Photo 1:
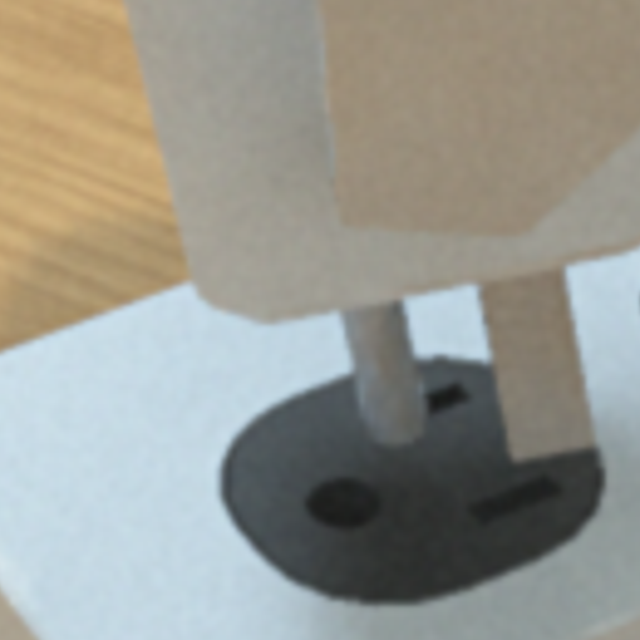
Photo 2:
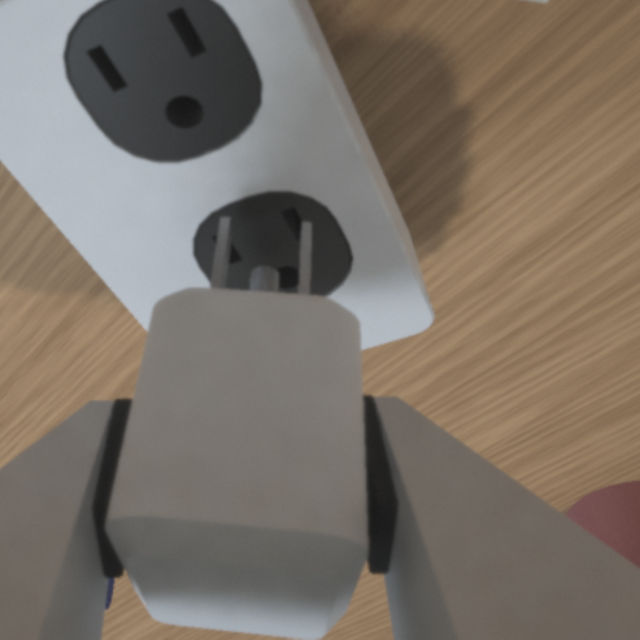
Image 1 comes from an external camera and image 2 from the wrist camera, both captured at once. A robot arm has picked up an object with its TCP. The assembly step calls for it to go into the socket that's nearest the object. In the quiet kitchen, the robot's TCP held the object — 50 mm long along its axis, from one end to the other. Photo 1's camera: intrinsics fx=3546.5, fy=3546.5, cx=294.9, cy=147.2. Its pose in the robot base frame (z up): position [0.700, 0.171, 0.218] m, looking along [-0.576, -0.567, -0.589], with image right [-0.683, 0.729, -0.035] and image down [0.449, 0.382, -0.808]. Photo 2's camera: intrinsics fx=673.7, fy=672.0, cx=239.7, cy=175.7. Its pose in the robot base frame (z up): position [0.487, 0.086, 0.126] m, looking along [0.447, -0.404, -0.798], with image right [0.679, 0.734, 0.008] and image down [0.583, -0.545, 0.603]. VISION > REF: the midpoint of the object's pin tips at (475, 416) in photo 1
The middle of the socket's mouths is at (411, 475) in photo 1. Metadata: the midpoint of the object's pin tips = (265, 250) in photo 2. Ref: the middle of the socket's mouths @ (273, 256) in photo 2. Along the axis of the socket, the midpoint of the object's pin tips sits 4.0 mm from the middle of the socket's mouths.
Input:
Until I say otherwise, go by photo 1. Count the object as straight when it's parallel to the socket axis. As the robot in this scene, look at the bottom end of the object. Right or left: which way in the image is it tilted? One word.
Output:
right
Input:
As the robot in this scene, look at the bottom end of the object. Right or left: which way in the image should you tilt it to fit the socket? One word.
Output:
left
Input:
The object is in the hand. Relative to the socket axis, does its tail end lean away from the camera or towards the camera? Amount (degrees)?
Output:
Away, 5°
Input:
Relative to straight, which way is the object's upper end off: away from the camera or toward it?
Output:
Its upper end is off away from the camera.
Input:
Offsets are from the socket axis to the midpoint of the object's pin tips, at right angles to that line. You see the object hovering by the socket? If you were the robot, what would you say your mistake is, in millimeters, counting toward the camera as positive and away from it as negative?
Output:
-2.1 mm
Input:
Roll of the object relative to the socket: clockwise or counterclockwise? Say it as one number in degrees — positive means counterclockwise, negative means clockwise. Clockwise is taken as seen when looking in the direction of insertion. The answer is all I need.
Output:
-25
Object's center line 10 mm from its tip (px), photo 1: (453, 306)
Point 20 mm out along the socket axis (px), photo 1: (407, 266)
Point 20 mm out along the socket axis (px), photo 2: (279, 349)
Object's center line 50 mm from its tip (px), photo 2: (235, 599)
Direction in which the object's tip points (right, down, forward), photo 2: [0.10, -0.71, 0.70]
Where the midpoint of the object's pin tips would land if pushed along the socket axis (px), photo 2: (264, 234)
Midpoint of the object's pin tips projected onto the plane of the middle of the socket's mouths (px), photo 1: (475, 456)
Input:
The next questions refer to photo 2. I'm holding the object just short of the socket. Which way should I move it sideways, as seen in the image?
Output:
Right.
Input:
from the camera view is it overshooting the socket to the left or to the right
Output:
to the left
